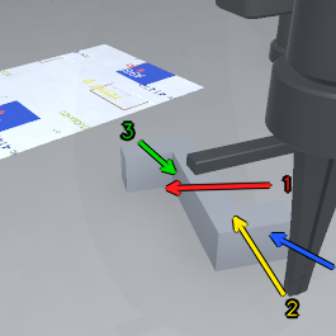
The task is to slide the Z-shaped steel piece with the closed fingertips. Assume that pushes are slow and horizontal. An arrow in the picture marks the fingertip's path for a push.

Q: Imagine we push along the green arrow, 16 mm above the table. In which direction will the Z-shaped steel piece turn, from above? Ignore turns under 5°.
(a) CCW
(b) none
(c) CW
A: b
